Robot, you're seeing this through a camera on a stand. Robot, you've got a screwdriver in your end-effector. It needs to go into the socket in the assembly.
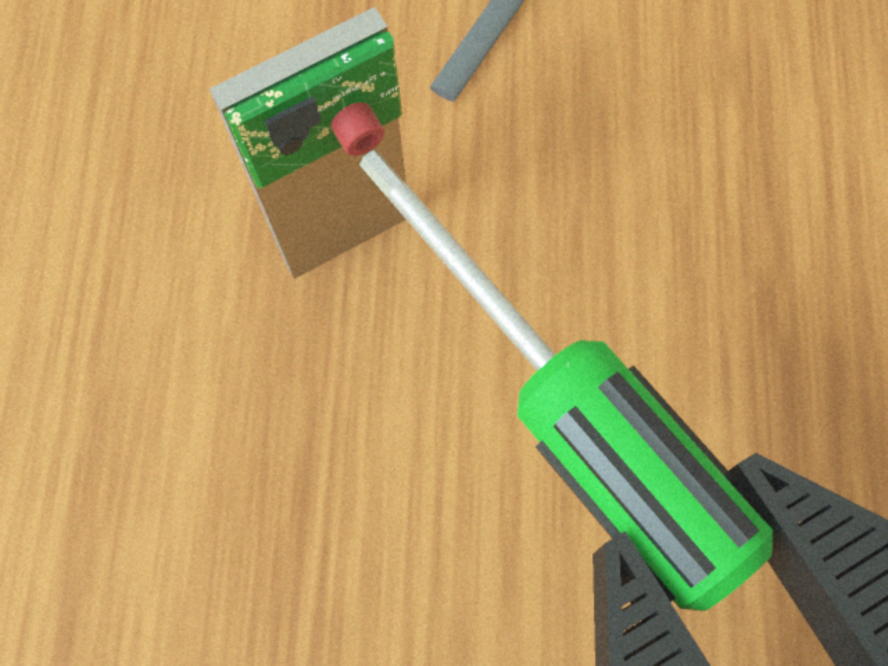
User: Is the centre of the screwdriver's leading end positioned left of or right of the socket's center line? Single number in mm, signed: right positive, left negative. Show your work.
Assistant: Leading end at [368, 157], socket at [366, 142]
Gap along the axis ≈ 3.0 mm
Pushed straight in, it lands at [361, 146]
Its miss has a component of 6.0 px left
Scale that way ≈ 4.76 px/mm
Offset = 6.0 / 4.76 = 1.3 mm
=> -1.3

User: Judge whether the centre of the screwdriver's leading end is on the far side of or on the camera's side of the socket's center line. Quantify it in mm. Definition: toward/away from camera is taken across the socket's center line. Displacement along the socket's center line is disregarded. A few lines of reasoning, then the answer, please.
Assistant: Leading end at [368, 157], socket at [366, 142]
Gap along the axis ≈ 3.0 mm
Pushed straight in, it lands at [361, 146]
Its miss has a component of 1.1 px away from the camera
Scale that way ≈ 2.22 px/mm
Offset = 1.1 / 2.22 = 0.5 mm
=> 0.5 mm to the far side

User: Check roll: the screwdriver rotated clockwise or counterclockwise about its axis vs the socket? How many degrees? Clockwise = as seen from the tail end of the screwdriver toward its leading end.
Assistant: Hard to tell from this view: somewhere between 26° clockwise and 2° counterclockwise. A closer look or another angle would help.

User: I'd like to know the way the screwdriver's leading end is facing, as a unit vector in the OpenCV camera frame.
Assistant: [-0.62, -0.74, 0.26]

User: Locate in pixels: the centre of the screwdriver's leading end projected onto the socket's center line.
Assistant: [372, 153]

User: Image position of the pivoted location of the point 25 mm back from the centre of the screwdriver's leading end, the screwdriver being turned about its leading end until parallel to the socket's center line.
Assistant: [427, 252]

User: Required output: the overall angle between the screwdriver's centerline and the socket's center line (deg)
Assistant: 9
